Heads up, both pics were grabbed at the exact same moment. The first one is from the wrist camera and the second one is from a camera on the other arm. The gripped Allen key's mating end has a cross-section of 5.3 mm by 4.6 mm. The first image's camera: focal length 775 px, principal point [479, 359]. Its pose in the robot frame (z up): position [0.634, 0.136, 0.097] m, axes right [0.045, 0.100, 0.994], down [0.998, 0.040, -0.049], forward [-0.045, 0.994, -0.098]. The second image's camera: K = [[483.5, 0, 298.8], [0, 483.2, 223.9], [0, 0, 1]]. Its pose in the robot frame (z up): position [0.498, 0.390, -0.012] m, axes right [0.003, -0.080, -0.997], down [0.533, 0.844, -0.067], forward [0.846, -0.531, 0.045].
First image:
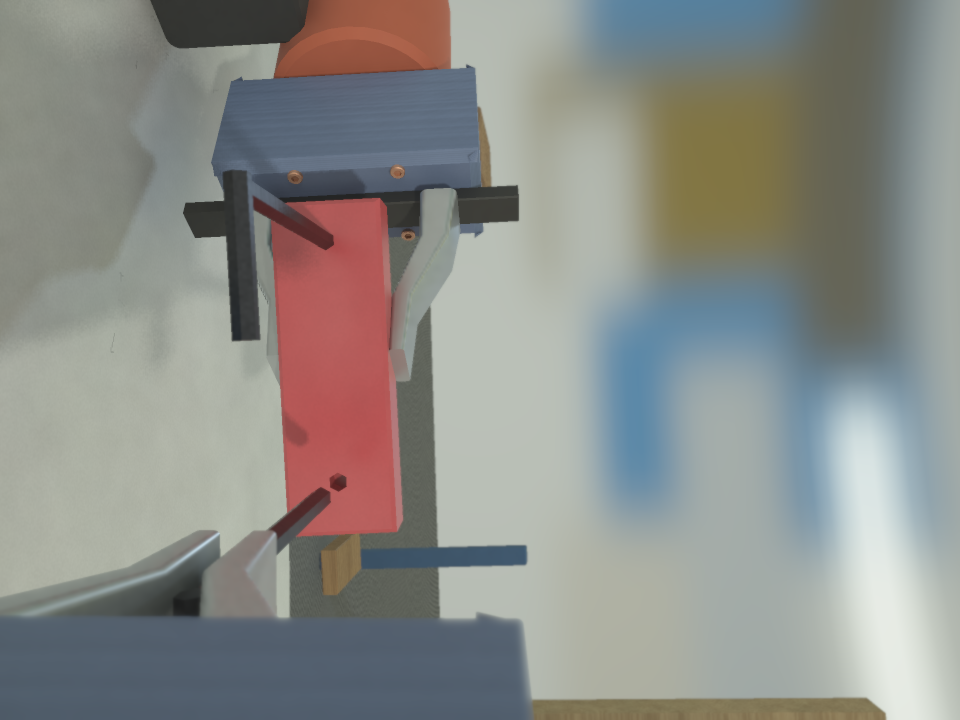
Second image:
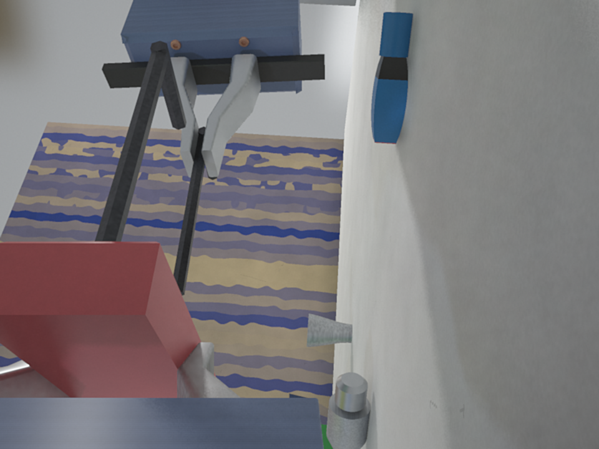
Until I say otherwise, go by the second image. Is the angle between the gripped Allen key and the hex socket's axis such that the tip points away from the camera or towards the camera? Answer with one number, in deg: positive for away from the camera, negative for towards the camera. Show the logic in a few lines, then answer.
Tip at [177, 293]
50 mm back along its center line: [195, 187]
If it were straight, that would be at [195, 187]
The difference has a component of 0.0 px towards the camera
At about 1.51 px/mm, that's 0.0 / 1.51 = 0.0 mm
Its tail end leans asin(0.0 / 50) = 0° that way
Answer: 0
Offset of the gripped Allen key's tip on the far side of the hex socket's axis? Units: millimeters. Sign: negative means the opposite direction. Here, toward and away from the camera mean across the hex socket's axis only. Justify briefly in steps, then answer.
The second image: tip at [177, 293], hex socket at [170, 376]
The first image: tip at [321, 497], hex socket at [338, 482]
Let g be the gap along the axis, d the offset away from the second image's camera, and s the offset to the right in the second image
s ≈ -2.2 mm
In the second image it looks 28.2 mm out along the axis: 0.95 g - 0.31 d = 28.2
In the first image it looks 0.0 mm across the axis (down is positive): 0.91 d - 0.4 s = 0.0
Solving: g = 29.4 mm, d = -1.0 mm
Answer: -1.0
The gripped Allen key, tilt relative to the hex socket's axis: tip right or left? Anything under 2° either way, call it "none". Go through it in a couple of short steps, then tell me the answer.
Tip at [177, 293]
50 mm back along its center line: [195, 187]
If it were straight, that would be at [195, 187]
The difference has a component of 0.3 px right
At about 2.45 px/mm, that's 0.3 / 2.45 = 0.1 mm
Its tail end leans asin(0.1 / 50) = 0° that way
Answer: none
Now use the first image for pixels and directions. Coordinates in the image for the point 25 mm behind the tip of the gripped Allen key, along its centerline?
[295, 520]
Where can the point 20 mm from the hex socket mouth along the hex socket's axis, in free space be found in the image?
[322, 496]
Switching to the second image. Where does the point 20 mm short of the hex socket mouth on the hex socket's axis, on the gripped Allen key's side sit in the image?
[179, 319]
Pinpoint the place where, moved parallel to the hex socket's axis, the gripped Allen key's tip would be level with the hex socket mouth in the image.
[163, 375]
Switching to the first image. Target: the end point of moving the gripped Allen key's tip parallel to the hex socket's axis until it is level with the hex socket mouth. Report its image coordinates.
[344, 476]
